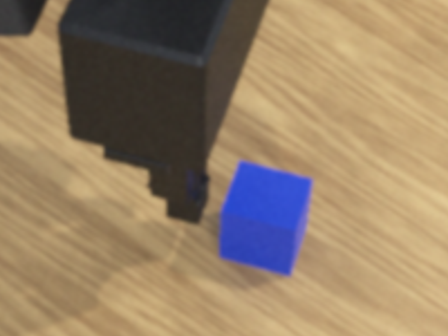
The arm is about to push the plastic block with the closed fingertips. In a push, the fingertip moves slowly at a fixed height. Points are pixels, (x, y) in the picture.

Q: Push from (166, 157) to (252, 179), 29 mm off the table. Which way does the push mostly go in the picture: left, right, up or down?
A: right

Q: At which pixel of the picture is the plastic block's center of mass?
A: (265, 218)

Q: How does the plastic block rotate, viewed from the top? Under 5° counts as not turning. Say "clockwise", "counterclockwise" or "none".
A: clockwise
